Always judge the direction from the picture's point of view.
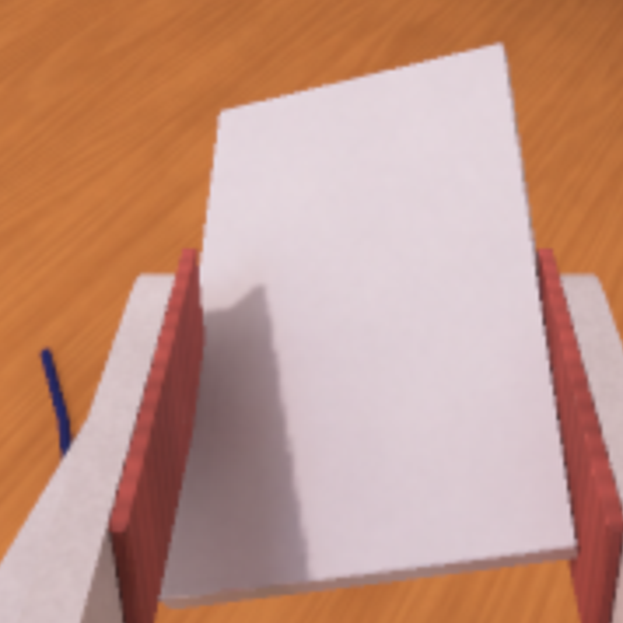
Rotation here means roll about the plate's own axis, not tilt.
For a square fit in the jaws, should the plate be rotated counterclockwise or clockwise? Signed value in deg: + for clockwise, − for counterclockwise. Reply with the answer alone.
+19
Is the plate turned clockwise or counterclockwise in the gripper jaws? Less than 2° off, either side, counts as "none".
counterclockwise
